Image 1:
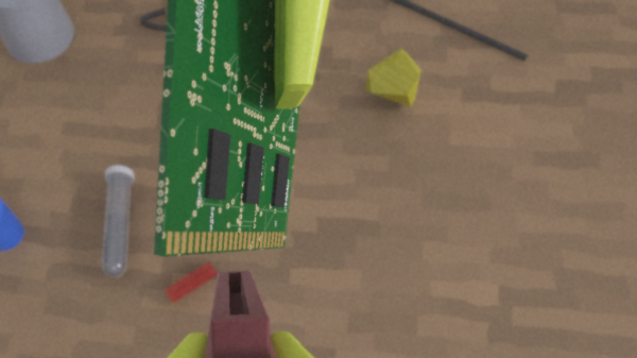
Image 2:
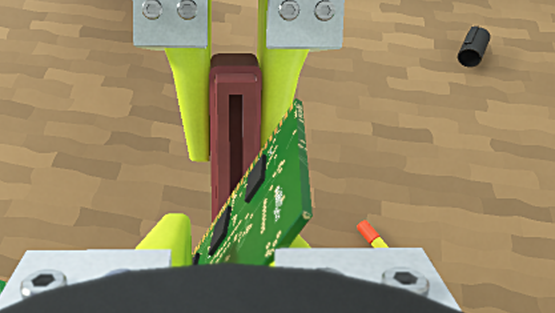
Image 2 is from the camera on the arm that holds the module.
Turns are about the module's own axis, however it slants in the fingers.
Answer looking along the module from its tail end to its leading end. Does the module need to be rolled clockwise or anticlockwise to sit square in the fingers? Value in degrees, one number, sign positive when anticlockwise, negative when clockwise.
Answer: 30.4
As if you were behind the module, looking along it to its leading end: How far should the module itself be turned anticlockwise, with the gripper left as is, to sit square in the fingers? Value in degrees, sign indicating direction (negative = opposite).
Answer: 30.4
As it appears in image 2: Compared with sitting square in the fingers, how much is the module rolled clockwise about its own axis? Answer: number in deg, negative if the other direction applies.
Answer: 30.4
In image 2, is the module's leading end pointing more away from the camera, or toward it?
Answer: away
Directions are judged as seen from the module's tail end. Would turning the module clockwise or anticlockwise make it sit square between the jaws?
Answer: anticlockwise
